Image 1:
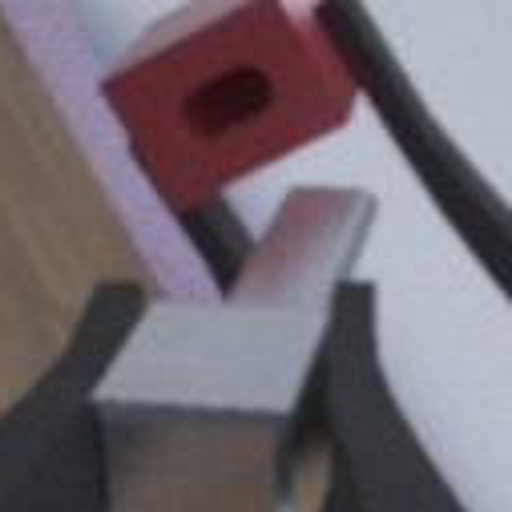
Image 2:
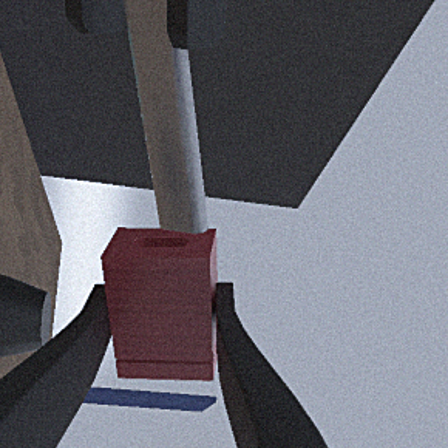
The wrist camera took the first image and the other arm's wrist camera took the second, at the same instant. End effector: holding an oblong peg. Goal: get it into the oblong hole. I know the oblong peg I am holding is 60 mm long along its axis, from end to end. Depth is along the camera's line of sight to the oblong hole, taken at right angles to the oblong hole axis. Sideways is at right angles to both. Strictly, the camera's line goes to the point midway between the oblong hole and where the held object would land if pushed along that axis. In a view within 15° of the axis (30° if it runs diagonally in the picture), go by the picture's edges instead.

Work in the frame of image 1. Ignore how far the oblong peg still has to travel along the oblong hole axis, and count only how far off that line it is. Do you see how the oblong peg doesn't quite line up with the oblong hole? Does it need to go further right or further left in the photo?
It needs to go further left.

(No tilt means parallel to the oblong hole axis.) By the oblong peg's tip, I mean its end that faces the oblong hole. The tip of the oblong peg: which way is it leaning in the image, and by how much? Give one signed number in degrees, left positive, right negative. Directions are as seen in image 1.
-3.1°

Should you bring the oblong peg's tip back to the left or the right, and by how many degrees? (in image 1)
The left, 3.1°

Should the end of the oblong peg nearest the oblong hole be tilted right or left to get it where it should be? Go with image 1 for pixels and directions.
left

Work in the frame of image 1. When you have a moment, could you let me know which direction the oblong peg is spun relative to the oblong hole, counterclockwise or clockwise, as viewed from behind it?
Clockwise

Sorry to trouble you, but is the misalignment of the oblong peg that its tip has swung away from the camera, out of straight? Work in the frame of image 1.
No

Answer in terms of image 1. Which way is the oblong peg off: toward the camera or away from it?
Away from the camera, 2.4 mm.

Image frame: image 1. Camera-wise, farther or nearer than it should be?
Farther
